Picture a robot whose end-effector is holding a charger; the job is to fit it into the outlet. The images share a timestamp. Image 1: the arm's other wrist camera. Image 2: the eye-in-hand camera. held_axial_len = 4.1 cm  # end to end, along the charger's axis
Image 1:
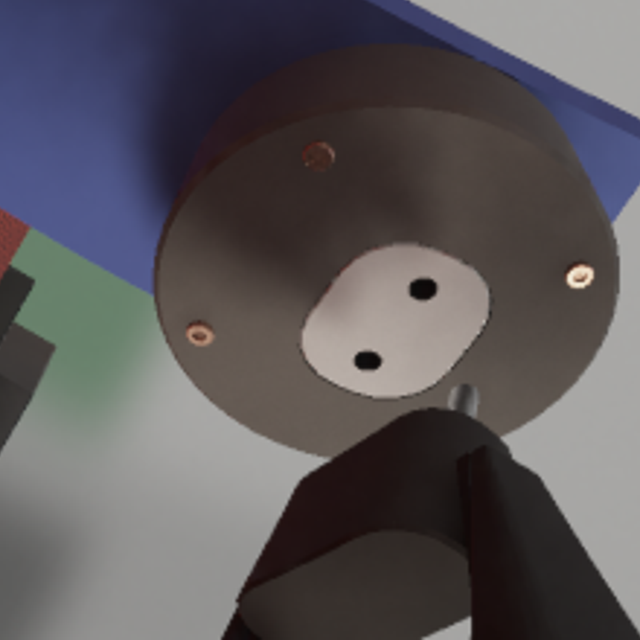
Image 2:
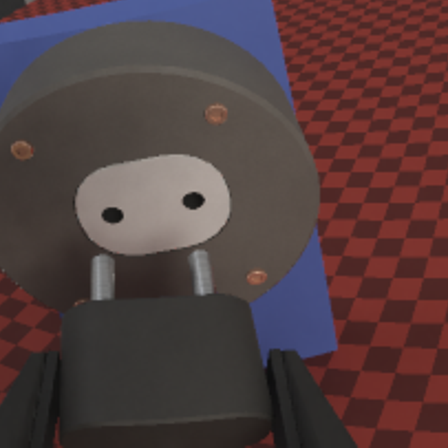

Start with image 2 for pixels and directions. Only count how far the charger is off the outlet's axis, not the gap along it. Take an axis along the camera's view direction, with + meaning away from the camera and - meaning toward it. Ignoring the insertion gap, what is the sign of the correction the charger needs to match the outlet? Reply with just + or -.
+
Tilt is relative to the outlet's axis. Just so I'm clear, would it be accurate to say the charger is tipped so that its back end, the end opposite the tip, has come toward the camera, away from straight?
No
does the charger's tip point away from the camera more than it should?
no
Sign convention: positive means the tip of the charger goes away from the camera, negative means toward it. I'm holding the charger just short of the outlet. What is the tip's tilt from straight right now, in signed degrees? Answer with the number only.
-13
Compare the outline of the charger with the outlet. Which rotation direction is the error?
Clockwise
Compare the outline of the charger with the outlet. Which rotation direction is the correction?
Counterclockwise
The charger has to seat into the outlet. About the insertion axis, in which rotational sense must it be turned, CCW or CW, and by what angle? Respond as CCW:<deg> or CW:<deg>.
CCW:14
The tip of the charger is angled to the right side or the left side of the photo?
It is angled to the left side.
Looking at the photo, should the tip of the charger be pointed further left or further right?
It should be pointed further right.
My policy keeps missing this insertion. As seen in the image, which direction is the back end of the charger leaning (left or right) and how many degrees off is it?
Right, 4 degrees
